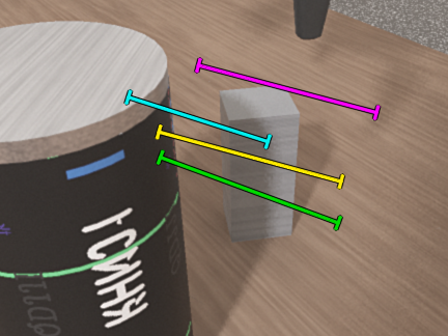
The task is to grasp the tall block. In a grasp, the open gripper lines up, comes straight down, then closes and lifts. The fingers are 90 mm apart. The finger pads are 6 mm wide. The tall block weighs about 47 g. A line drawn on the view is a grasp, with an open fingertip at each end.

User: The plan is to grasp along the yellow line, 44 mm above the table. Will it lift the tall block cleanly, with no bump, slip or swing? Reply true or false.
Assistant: false
